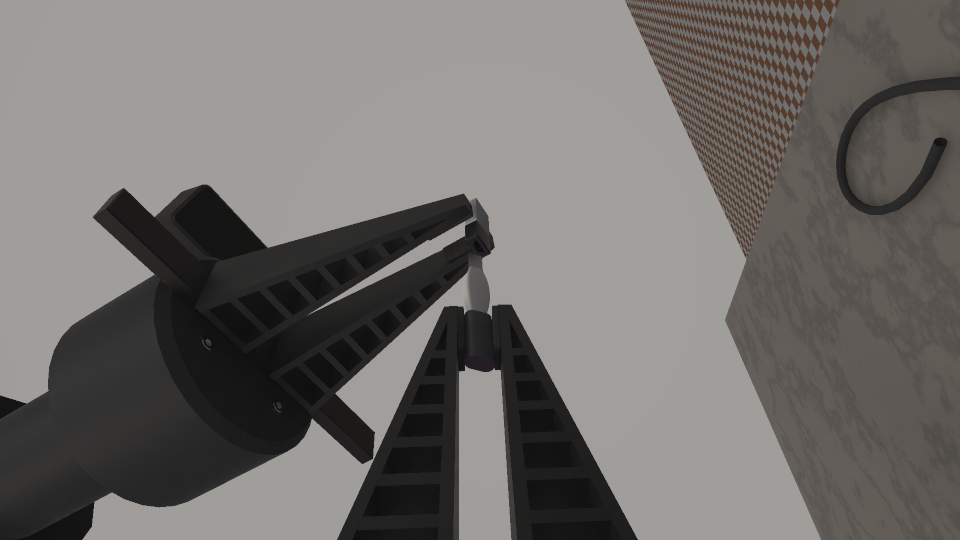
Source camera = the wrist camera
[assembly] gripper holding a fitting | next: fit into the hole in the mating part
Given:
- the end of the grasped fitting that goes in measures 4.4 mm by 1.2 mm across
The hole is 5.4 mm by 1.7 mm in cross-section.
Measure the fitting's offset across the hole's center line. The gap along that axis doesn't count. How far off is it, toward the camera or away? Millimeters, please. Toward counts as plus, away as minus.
-0.6 mm
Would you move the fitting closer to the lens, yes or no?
Yes
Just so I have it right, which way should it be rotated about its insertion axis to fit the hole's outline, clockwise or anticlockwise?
Clockwise
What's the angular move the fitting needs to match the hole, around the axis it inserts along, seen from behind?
39 degrees clockwise
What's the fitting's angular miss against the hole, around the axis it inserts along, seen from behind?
39 degrees counterclockwise
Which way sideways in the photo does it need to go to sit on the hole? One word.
right
